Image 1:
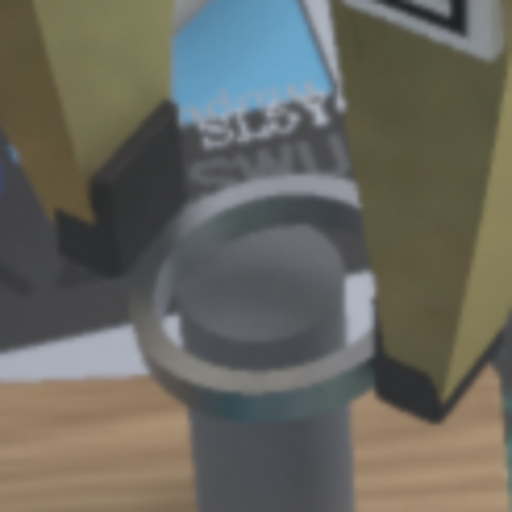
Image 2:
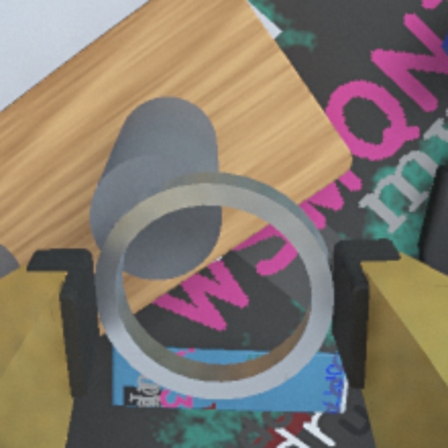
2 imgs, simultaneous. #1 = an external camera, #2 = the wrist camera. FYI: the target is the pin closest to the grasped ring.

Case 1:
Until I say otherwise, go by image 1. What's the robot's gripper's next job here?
Swing the grasped ring's rear end 7° right and 3° towards the camera, pivoting on its leading end. Shift the grasped ring 12 mm away from the camera. Then slide it straight on.
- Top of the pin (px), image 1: [259, 277]
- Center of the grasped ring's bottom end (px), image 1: [284, 312]
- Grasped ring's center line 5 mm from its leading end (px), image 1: [277, 283]
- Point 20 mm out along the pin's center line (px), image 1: [251, 166]
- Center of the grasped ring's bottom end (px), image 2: [216, 282]
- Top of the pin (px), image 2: [155, 219]
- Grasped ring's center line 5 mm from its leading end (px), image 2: [212, 296]
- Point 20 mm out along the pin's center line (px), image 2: [147, 267]
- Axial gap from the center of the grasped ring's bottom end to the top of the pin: 7 mm
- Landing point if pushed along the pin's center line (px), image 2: [215, 265]
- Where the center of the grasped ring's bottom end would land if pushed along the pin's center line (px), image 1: [286, 349]
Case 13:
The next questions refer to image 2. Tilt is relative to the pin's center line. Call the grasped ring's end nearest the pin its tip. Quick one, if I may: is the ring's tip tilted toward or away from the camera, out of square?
Toward
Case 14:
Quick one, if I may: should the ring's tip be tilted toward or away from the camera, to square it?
Away
